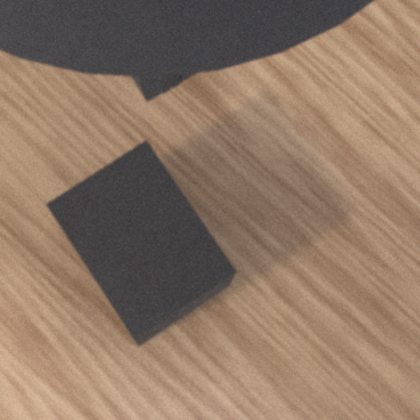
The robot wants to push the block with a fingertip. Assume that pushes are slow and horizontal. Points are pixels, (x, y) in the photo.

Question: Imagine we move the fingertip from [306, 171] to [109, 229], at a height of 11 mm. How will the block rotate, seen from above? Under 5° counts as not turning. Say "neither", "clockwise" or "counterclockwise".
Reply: counterclockwise
